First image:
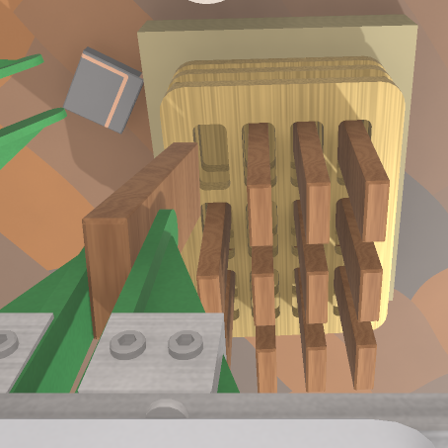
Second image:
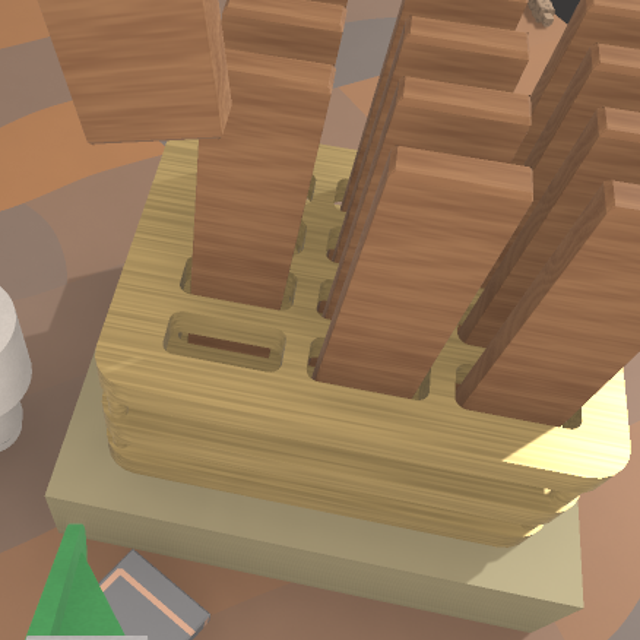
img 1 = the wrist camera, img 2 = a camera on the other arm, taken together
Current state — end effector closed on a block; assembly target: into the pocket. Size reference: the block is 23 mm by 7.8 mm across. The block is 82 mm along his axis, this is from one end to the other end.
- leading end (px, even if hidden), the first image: (187, 178)
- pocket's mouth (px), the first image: (211, 158)
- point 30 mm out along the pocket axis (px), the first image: (206, 192)
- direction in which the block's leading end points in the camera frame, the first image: [0.00, -0.27, 0.96]
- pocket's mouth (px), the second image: (224, 341)
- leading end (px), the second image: (159, 128)
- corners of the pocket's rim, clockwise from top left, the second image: (172, 309), (288, 330), (280, 374), (160, 351)
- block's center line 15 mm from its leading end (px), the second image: (134, 24)
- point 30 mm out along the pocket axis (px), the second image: (239, 235)
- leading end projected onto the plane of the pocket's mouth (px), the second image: (160, 339)
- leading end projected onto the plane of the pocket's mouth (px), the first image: (201, 122)
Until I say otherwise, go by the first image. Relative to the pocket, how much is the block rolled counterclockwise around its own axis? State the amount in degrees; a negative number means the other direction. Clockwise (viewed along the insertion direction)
-1
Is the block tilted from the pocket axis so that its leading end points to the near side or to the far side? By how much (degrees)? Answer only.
far side, 12°
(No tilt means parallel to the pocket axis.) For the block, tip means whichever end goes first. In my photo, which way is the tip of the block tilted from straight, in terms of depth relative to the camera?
Away from the camera
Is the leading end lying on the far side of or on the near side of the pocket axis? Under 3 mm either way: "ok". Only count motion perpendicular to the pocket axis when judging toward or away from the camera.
near side
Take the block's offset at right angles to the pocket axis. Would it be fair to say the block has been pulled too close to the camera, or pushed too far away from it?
pulled
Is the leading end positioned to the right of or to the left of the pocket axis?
left
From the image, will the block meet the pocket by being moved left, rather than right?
No
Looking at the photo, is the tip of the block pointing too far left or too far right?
It's pointing too far right.
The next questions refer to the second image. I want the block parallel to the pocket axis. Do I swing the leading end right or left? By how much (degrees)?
left, 13°
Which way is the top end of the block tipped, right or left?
It's tipped left.
